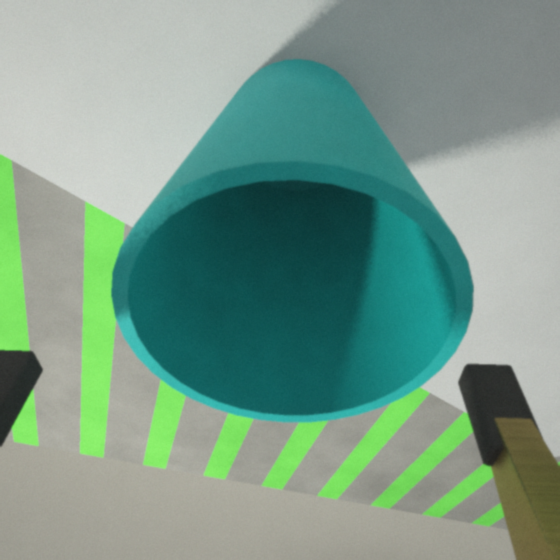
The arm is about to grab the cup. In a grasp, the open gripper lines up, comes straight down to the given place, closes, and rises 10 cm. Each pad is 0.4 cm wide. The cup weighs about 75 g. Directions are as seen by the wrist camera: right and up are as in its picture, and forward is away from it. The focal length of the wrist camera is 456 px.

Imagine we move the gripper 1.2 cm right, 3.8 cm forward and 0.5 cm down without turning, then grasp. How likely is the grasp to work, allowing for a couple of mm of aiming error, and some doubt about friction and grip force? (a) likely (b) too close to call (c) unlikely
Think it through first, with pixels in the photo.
Open fingertips: (144, 353) and (450, 362)
Their height above the table: 8.6 cm
Way in: clear.
The fingers overlap it by 2.0 cm from their tips.
They meet a corner or a slope.
That's too steep for friction to hold.
Answer: c
